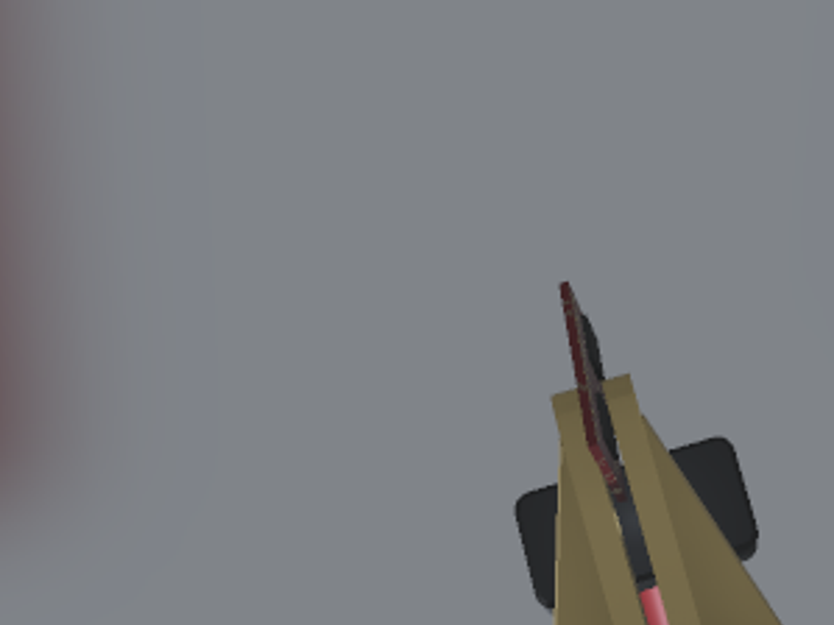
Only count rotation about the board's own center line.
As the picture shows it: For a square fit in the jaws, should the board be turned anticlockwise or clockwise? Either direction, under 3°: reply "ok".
anticlockwise
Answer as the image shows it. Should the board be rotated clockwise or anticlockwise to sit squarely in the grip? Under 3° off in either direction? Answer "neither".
anticlockwise
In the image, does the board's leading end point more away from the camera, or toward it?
toward
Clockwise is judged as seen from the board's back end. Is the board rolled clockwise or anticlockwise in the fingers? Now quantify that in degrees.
anticlockwise, 4°
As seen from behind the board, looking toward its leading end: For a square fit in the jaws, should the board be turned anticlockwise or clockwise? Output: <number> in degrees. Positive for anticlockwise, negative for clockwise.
-4
